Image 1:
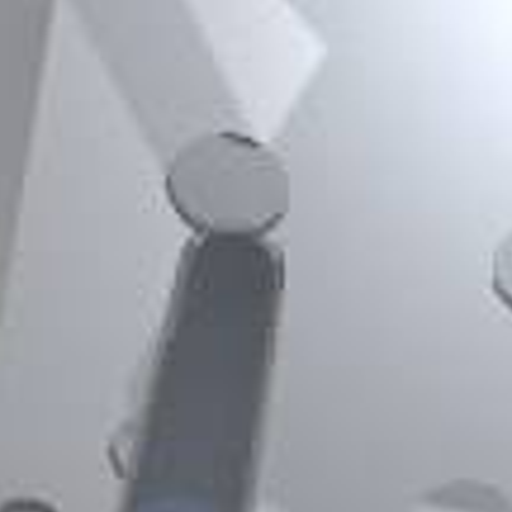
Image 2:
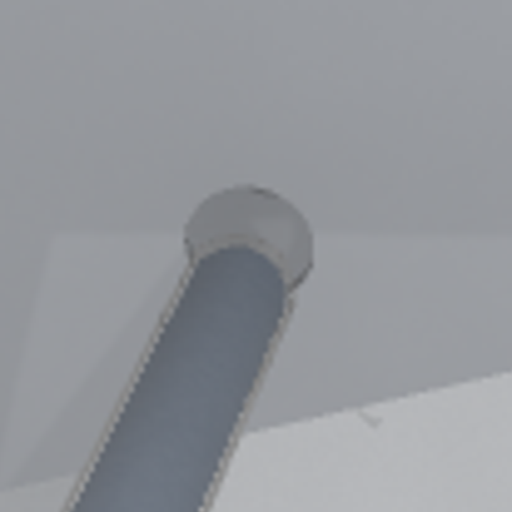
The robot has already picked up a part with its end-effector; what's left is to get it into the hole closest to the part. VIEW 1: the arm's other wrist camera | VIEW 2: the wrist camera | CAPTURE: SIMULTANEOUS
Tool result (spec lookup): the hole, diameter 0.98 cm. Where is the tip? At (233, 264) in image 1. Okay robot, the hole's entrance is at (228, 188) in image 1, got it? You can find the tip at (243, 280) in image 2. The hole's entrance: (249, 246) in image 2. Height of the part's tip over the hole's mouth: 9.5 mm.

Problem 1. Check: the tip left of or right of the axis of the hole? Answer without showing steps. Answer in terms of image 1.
right
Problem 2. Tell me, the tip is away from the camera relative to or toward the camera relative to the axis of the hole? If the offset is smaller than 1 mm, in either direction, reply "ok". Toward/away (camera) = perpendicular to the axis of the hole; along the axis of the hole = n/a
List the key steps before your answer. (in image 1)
Image 1: tip at (233, 264), hole at (228, 188)
Image 2: tip at (243, 280), hole at (249, 246)
Let g be the gap along the axis, d the offset away from image 1's camera, and s the offset to the right in image 1
s ≈ 1.9 mm
In image 1 it looks 5.6 mm out along the axis: 0.46 g + 0.89 d - 0.01 s = 5.6
In image 2 it looks 2.4 mm out along the axis: 0.47 g - 0.46 d - 0.75 s = 2.4
Solving: g = 9.5 mm, d = 1.4 mm
Answer: away
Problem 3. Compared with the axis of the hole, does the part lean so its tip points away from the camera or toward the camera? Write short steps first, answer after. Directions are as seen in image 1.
If it were straight, the part would be seen about 29° from end-on
It's seen about 24° from end-on
Its back end leans 29 - 24 = 5° toward the camera, so its tip points away from the camera
Answer: away
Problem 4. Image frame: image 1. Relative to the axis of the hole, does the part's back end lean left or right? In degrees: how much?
right, 1 degree
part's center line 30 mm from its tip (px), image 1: (197, 450)
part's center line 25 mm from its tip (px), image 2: (154, 472)
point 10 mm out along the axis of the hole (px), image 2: (232, 310)
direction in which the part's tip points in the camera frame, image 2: [0.15, -0.59, 0.79]
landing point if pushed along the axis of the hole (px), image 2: (259, 219)
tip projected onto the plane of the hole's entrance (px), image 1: (247, 209)
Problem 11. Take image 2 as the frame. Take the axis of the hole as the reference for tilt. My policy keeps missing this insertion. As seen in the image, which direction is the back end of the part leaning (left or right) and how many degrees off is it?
Left, 5 degrees
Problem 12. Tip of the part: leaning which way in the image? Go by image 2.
Right
